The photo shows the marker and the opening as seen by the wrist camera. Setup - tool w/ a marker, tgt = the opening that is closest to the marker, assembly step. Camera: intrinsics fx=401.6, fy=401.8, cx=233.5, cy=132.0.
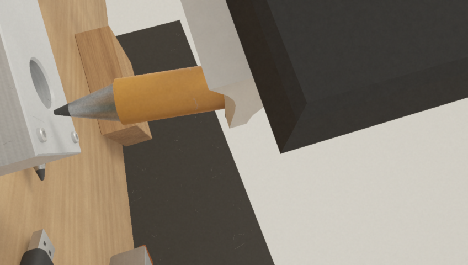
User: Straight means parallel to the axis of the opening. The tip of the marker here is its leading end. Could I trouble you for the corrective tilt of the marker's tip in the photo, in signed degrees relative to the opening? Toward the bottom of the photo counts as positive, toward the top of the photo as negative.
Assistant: +6°

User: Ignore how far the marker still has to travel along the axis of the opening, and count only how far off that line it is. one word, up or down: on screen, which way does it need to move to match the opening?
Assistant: up

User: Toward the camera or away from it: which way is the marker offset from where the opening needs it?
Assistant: Toward

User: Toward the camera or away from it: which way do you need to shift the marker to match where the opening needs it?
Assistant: Away

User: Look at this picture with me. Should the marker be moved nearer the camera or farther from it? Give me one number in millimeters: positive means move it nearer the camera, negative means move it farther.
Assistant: -5.8 mm

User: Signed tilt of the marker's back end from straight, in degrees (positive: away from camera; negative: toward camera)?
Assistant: -4°
